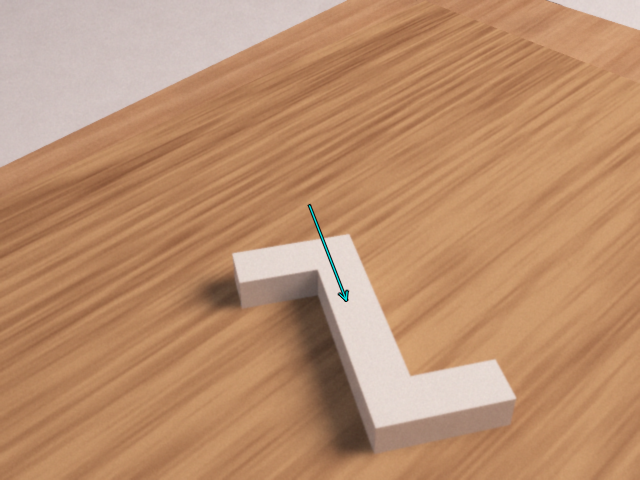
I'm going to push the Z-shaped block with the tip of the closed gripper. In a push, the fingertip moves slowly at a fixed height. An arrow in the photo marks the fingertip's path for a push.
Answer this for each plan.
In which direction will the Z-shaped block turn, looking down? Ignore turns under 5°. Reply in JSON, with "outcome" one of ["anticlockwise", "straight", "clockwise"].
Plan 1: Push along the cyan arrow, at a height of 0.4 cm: {"outcome": "straight"}
